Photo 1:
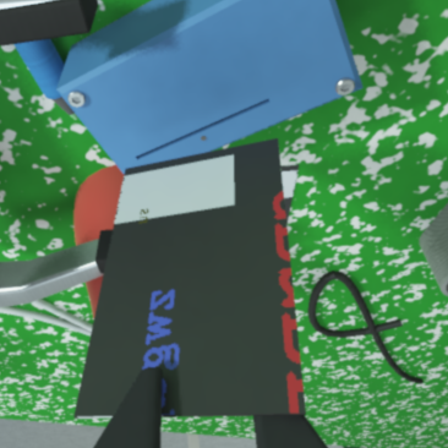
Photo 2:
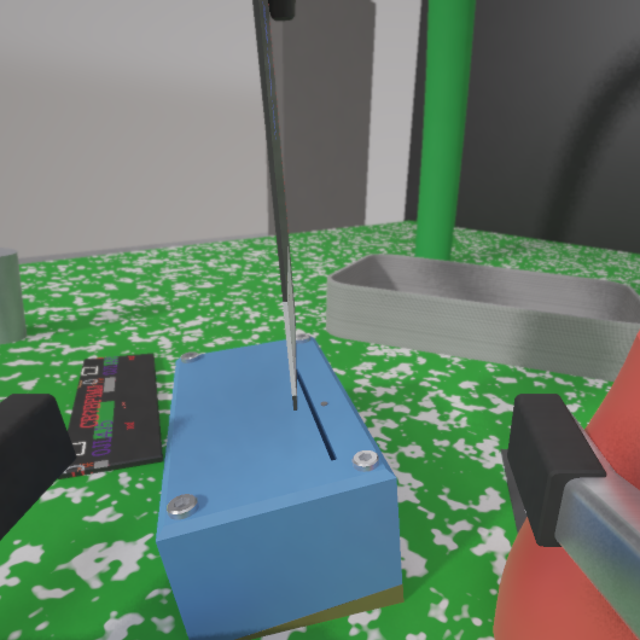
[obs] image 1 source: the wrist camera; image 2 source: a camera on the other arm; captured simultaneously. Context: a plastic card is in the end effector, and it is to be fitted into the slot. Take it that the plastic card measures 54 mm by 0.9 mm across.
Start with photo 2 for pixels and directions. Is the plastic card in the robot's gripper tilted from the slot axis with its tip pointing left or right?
Left

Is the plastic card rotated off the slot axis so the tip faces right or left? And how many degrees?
Left, 3°

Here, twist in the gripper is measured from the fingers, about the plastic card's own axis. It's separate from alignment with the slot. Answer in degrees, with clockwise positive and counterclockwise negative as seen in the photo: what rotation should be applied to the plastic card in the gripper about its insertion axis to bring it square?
+15°

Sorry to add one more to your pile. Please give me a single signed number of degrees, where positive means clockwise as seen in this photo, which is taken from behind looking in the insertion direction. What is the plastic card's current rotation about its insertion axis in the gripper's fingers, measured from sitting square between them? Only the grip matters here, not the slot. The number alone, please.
-15

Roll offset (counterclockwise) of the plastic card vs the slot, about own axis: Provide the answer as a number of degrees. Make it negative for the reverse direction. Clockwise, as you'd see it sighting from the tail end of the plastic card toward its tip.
-10

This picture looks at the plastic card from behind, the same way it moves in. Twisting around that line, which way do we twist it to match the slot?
Counterclockwise.

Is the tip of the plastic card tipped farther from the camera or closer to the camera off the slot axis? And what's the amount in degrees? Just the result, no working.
Farther, 6°

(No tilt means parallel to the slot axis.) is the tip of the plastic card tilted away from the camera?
yes

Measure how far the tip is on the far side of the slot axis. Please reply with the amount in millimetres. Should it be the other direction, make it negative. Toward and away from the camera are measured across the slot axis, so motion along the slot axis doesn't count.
-0.2
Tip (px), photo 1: (198, 154)
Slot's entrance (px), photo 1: (199, 130)
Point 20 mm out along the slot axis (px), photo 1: (201, 165)
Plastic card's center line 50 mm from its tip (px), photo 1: (189, 278)
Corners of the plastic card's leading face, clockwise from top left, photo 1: (129, 167), (273, 138), (274, 140), (130, 169)
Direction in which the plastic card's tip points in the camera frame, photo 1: [0.10, -0.74, 0.67]
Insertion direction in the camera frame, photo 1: [0.03, -0.68, 0.73]
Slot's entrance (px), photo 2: (311, 406)
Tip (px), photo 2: (294, 352)
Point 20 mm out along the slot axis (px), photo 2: (303, 342)
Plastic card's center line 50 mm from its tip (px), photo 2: (275, 150)
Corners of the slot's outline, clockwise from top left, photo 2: (293, 370), (298, 369), (336, 457), (330, 459)
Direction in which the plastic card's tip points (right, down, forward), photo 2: [-0.02, 0.86, 0.51]
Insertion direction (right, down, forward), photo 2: [0.05, 0.90, 0.43]
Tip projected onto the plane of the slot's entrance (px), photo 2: (302, 408)
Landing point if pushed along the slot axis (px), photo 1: (196, 125)

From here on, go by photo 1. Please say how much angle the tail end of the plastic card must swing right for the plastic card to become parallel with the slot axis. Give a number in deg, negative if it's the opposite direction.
5

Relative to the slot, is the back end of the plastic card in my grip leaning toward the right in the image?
No
